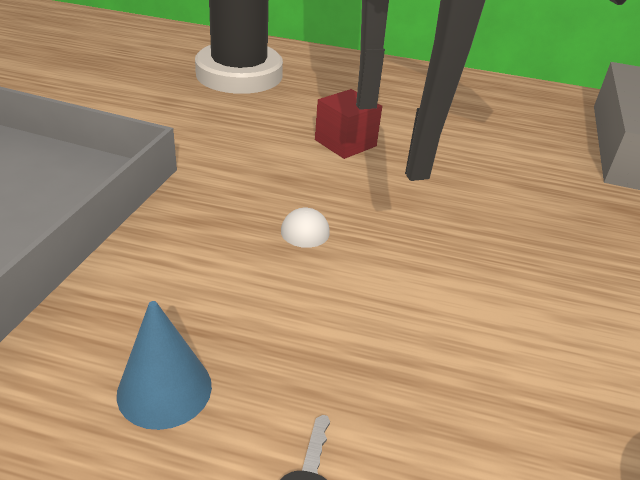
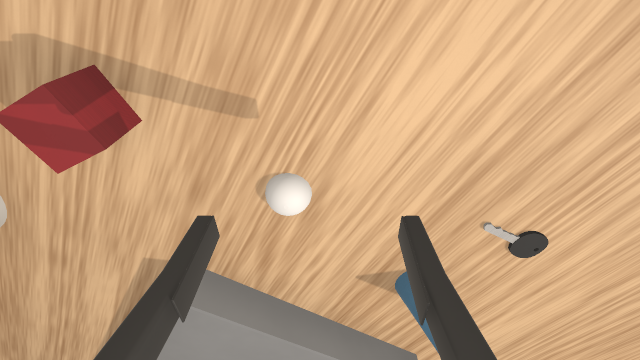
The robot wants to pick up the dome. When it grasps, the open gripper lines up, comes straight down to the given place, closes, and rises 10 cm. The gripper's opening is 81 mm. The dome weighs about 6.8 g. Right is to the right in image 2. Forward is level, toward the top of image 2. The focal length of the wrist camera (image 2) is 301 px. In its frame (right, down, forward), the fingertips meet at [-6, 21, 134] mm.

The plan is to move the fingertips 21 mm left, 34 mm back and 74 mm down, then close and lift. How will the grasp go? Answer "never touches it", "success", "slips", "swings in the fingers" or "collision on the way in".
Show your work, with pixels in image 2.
Open fingertips: [229, 189] and [342, 189]
Their height above the table: 10 mm
Way in: clear.
The fingers overlap it by 7 mm from their tips.
They meet a corner or a slope.
That's too steep for friction to hold.
Answer: slips
